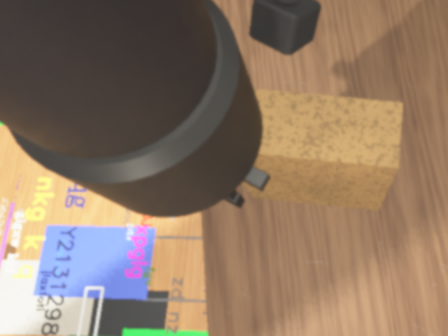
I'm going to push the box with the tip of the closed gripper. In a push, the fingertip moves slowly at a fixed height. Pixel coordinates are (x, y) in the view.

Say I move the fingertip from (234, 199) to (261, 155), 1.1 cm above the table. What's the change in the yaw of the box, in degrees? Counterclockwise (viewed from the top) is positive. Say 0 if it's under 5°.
-26
